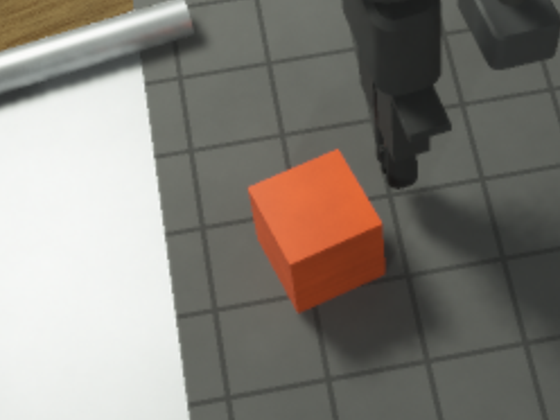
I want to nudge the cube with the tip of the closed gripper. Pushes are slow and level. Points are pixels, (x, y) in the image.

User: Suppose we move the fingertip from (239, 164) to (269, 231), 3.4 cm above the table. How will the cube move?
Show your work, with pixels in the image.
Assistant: In the image, it goes mostly down.
The center of mass is at (317, 231). Projected to the push's height, it's at (316, 221).
The push's line passes left of the center of mass.
Pushing down, left of the center of mass, turns it counterclockwise.
Answer: It slides, and turns counterclockwise by about 40° (seen from above).
